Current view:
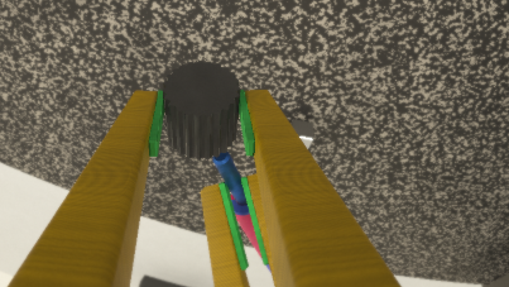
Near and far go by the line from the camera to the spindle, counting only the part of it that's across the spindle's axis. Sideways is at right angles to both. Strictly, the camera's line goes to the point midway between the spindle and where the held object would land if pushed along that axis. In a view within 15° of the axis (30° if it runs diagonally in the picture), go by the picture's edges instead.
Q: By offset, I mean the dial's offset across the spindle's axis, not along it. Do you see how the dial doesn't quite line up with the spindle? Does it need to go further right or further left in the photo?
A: It needs to go further right.
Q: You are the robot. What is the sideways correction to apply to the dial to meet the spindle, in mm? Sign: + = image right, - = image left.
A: +1.4 mm
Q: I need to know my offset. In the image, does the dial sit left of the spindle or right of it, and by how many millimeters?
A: Left of it, 1.4 mm
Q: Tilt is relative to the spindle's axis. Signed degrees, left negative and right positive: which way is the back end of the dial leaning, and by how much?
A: +17°
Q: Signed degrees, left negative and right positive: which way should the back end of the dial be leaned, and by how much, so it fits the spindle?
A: -17°
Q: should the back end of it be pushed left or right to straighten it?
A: left
